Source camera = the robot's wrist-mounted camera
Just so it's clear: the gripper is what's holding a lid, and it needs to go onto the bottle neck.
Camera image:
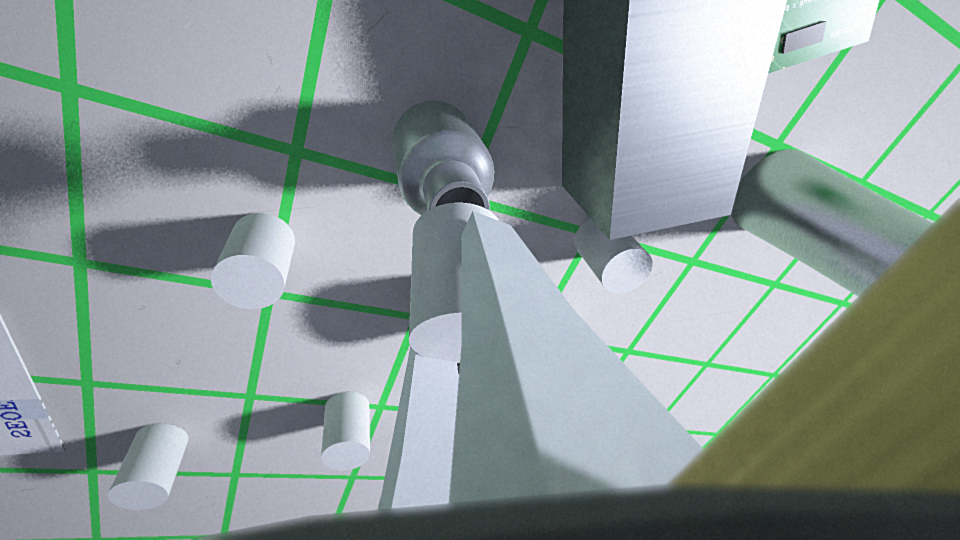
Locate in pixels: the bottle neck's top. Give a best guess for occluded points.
x=460, y=210
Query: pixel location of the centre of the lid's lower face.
x=457, y=233
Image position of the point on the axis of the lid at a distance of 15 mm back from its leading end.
x=460, y=294
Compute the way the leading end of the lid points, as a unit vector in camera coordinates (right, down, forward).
[-0.06, -0.80, 0.59]
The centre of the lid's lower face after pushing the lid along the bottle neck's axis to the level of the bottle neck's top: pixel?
x=450, y=211
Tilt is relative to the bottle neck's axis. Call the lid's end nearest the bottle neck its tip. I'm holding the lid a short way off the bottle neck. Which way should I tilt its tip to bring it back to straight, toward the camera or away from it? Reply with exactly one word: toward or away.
away
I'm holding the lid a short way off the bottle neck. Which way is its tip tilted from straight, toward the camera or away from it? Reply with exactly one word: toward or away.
toward
